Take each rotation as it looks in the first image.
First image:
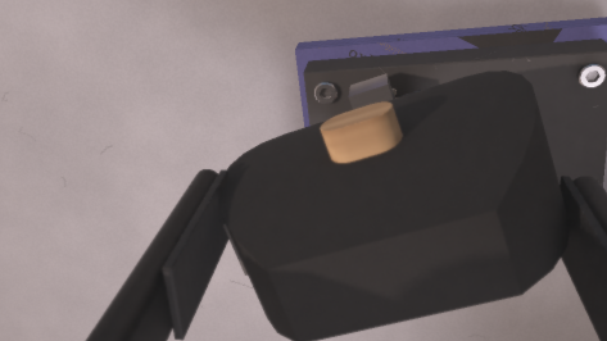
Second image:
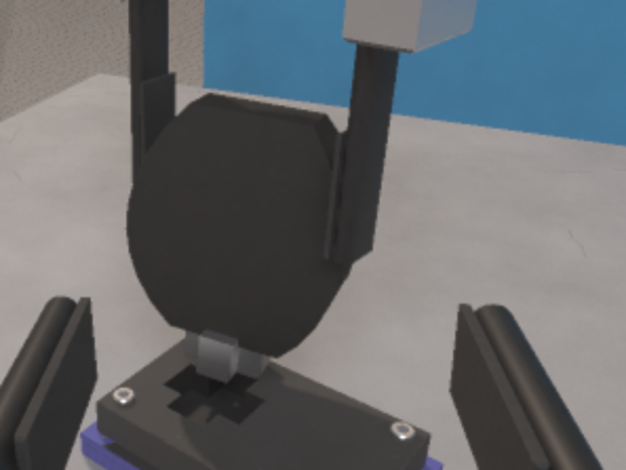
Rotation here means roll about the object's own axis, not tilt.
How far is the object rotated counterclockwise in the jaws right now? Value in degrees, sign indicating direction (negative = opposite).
18.1

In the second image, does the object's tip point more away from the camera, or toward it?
Away
